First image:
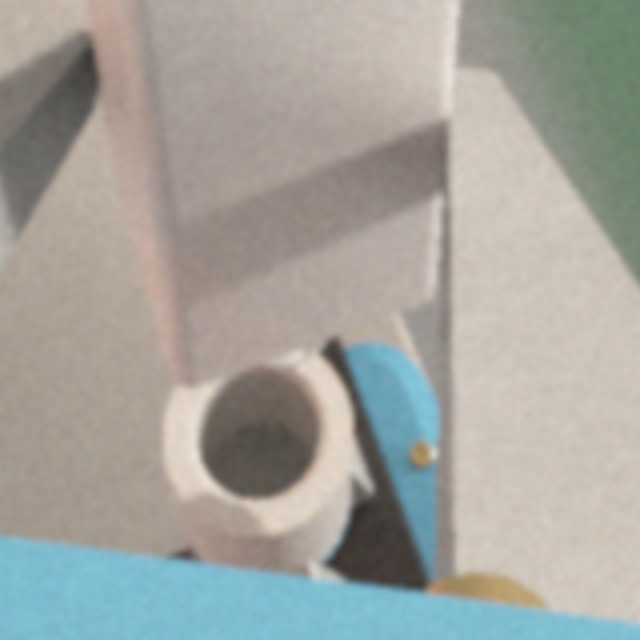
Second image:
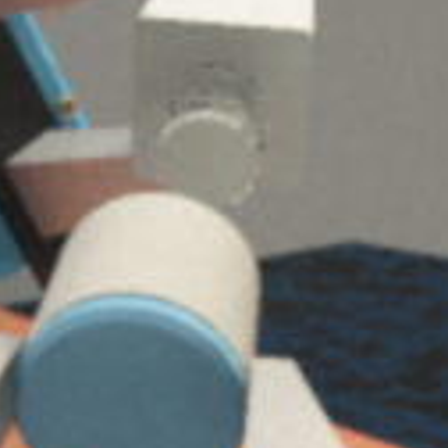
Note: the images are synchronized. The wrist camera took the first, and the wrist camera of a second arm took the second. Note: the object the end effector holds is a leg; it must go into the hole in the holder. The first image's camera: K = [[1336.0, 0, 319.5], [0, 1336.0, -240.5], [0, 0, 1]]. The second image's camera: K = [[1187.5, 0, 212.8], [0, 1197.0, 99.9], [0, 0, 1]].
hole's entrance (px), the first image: (257, 430)
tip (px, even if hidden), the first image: (272, 308)
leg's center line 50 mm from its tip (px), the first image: (260, 79)
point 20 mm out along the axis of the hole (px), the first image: (252, 372)
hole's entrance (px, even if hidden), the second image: (158, 284)
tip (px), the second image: (205, 164)
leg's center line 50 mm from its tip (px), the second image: (233, 48)
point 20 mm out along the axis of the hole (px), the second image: (175, 211)
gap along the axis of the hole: 28.0 mm
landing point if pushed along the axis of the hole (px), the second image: (186, 258)
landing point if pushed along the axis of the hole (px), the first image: (277, 394)
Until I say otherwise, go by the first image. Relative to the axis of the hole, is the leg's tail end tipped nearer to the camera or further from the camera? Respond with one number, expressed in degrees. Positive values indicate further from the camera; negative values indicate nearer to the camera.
1
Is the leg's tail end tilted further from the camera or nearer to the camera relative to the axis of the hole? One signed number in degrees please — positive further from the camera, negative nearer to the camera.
1
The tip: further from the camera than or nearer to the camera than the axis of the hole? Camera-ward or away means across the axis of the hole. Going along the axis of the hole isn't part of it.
further
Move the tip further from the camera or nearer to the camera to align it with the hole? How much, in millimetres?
nearer, 4.3 mm
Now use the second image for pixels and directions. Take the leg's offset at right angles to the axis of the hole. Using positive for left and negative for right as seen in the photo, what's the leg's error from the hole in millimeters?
-2.8 mm
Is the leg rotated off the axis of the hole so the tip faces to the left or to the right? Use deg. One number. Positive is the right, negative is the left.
-1
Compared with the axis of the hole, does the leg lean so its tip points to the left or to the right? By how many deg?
left, 1°
